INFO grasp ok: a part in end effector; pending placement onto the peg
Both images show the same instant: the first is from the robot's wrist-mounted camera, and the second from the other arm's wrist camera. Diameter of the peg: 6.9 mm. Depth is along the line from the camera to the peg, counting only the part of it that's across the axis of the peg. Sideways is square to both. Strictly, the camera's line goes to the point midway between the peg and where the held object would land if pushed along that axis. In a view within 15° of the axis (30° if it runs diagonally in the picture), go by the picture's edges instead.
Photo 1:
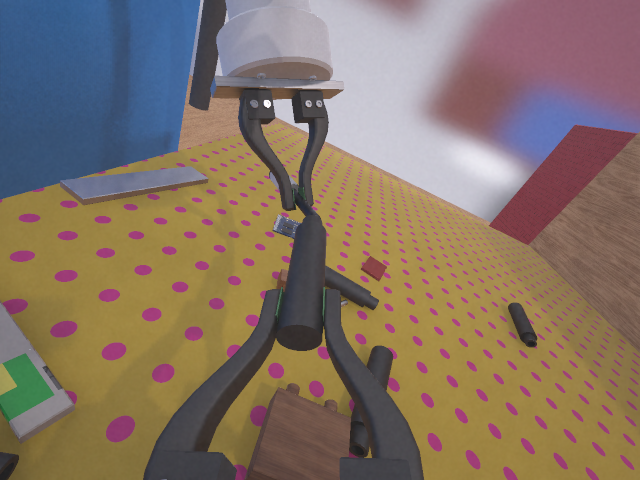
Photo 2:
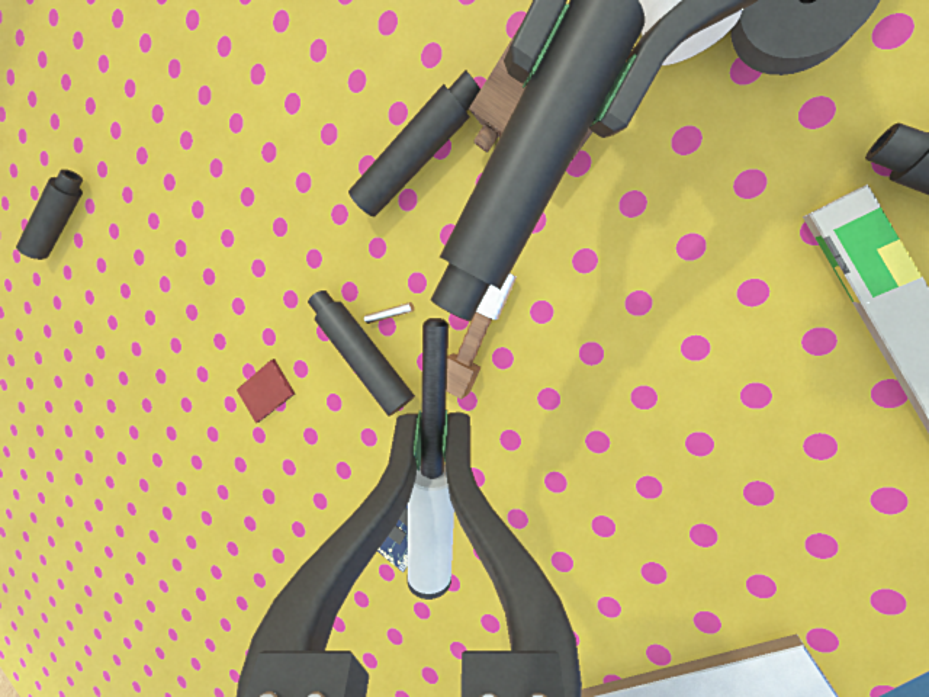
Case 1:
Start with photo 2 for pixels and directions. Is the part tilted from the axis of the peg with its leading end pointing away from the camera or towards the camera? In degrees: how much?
Towards, 5 degrees

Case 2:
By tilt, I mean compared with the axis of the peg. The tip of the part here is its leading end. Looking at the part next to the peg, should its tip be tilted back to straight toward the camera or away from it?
Its tip should be tilted back away from the camera.

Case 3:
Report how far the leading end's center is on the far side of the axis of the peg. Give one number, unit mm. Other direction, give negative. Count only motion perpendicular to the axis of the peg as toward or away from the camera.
-0.8

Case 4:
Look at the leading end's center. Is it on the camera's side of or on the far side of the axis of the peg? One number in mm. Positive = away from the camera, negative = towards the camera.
-0.8
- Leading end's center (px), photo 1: (312, 223)
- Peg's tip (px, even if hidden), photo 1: (316, 220)
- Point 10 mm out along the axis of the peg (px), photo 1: (322, 228)
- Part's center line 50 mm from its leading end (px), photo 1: (305, 285)
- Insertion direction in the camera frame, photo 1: [-0.39, -0.51, 0.77]
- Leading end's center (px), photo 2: (450, 310)
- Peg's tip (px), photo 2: (436, 319)
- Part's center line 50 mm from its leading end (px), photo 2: (547, 127)
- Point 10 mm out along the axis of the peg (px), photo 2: (437, 281)
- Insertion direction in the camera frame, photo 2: [-0.05, 0.95, 0.30]
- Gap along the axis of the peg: 2.7 mm
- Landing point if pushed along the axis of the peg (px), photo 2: (450, 320)
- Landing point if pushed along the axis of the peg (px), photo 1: (310, 221)
